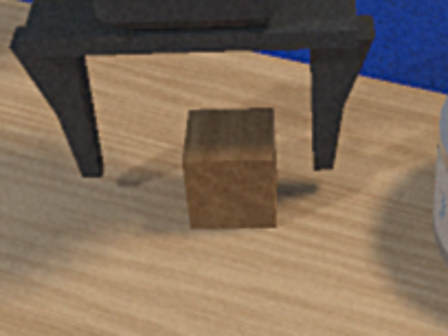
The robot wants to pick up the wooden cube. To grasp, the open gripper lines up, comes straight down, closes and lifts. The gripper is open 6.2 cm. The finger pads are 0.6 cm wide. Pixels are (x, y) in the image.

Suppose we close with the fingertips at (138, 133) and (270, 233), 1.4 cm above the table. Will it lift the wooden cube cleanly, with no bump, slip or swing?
No
